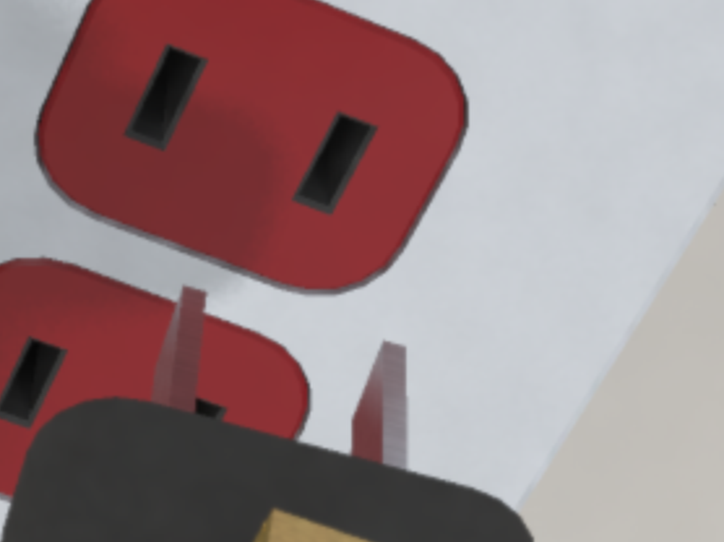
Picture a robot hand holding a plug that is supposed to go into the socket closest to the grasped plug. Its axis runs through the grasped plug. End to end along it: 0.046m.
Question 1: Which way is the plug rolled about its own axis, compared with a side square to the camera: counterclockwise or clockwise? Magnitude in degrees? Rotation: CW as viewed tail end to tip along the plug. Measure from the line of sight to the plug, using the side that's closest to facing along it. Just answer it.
clockwise, 14 deg
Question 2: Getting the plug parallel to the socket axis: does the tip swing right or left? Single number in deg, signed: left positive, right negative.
1
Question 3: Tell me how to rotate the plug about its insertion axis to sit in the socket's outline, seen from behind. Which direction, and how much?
Clockwise, 7 degrees
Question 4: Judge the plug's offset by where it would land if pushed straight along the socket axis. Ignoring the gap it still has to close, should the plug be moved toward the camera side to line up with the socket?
Yes
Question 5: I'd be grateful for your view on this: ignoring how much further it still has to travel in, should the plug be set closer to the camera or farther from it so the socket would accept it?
closer
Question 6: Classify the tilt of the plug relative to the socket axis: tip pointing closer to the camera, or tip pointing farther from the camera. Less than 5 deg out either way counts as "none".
none
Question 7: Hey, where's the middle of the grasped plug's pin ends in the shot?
(280, 353)
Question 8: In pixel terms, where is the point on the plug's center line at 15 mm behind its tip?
(271, 501)
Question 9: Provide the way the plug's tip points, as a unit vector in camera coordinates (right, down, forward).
[0.02, -0.57, 0.82]
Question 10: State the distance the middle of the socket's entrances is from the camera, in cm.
18.3 cm
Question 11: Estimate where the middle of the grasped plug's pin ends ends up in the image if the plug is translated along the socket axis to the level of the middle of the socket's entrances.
(284, 144)
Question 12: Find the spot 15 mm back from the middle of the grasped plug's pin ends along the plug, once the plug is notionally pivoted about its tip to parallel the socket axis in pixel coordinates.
(277, 504)
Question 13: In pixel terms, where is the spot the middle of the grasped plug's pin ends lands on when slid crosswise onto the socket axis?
(242, 339)
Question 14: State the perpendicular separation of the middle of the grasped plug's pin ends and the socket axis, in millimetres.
3 mm
